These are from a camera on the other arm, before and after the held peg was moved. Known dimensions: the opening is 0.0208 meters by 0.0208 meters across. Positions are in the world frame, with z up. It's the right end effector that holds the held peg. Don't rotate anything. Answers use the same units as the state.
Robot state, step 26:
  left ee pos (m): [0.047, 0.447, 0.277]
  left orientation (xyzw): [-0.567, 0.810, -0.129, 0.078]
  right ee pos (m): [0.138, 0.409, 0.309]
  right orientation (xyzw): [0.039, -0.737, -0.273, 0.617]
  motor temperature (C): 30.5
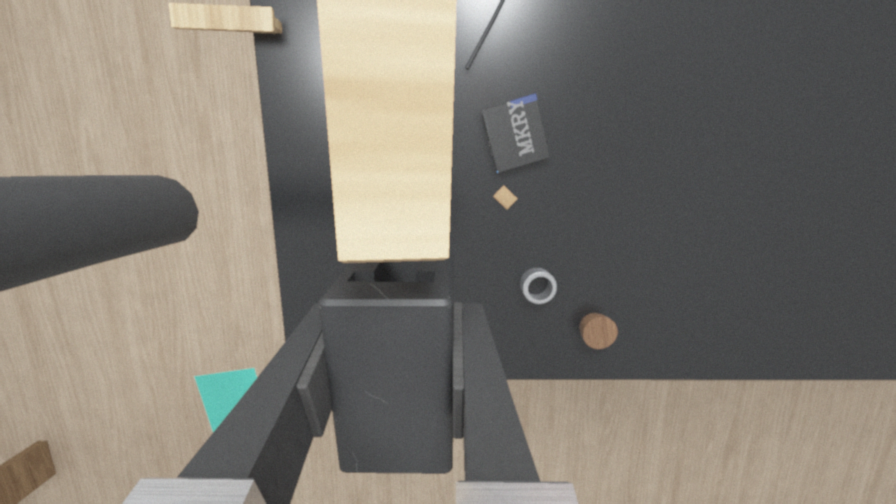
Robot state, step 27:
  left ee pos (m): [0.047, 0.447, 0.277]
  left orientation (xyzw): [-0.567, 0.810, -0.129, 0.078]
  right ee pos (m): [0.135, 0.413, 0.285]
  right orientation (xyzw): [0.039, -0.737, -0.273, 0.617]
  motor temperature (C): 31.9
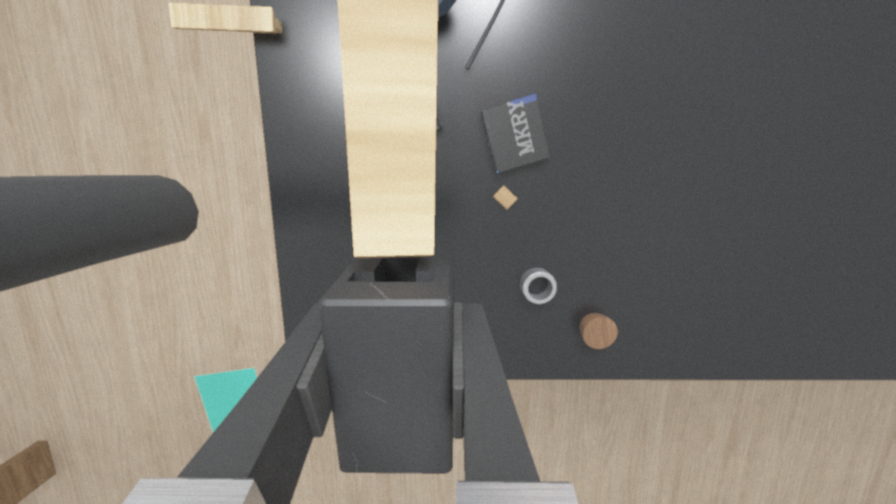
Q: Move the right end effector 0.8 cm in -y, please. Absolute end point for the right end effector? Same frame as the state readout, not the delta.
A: [0.135, 0.405, 0.285]

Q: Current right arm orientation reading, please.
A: [0.039, -0.737, -0.273, 0.617]

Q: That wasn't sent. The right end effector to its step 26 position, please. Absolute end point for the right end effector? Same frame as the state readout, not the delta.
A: [0.138, 0.409, 0.309]
